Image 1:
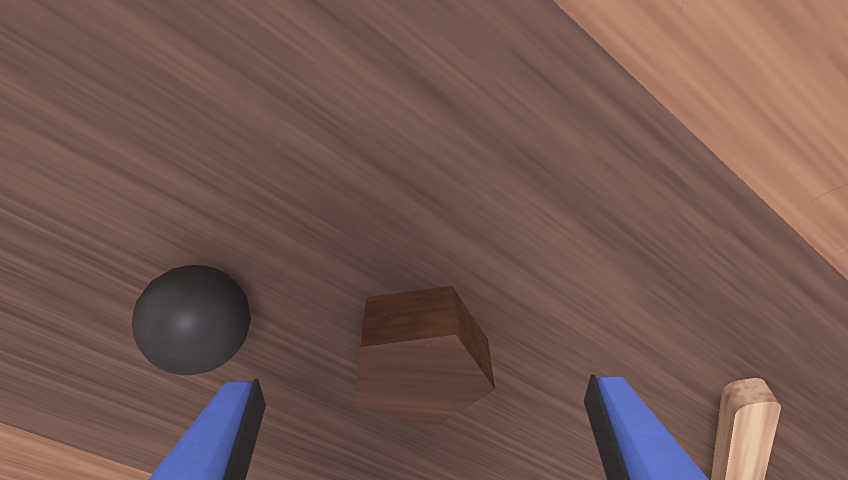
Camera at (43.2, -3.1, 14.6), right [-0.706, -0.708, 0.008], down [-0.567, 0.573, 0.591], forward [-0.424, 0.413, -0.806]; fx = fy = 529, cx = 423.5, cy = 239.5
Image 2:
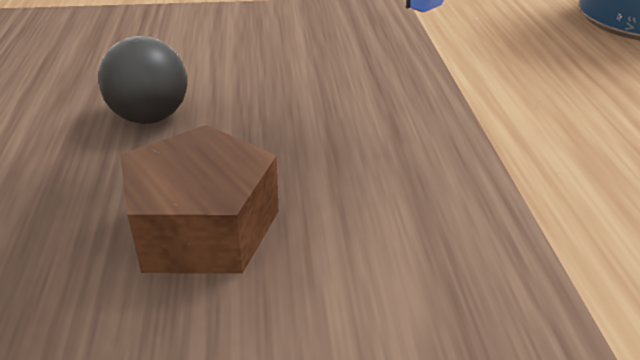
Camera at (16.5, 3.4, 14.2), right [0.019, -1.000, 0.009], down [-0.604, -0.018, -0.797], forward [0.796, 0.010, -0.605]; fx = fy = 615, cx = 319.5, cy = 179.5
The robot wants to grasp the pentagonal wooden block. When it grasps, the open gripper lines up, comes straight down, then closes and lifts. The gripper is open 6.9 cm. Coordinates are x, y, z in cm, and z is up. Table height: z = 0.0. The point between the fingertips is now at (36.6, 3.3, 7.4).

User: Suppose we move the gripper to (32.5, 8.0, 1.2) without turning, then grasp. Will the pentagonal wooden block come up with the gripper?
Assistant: Yes

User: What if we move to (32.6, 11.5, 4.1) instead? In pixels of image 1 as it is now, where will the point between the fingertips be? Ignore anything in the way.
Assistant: (341, 468)

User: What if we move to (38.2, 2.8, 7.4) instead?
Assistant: (386, 338)
